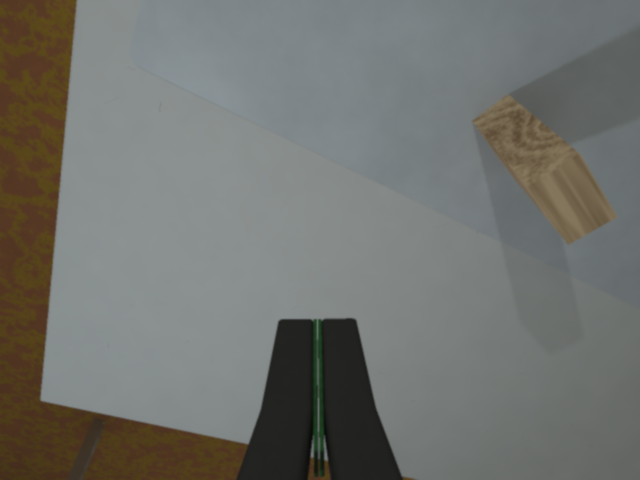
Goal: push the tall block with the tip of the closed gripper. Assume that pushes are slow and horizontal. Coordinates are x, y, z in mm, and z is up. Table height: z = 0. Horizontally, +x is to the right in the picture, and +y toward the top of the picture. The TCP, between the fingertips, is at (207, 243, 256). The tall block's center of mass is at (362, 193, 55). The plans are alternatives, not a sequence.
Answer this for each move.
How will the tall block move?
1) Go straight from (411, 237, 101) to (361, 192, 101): It starts to tip over.
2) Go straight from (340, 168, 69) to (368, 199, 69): It starts to tip over.
